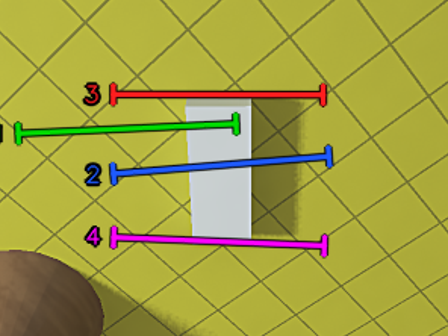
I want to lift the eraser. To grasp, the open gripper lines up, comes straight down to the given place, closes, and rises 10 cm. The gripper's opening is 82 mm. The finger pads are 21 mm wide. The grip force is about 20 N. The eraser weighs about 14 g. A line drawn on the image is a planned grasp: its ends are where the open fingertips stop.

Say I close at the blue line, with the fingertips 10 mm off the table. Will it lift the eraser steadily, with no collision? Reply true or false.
true
